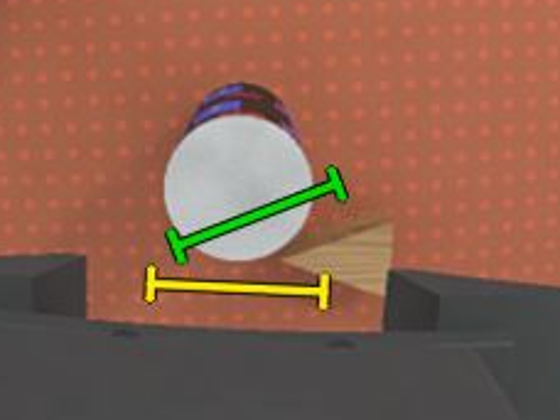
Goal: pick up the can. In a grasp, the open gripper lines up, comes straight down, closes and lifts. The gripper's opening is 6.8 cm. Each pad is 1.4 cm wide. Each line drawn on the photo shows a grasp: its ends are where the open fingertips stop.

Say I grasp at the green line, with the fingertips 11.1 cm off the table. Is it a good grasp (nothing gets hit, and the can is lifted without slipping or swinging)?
Yes
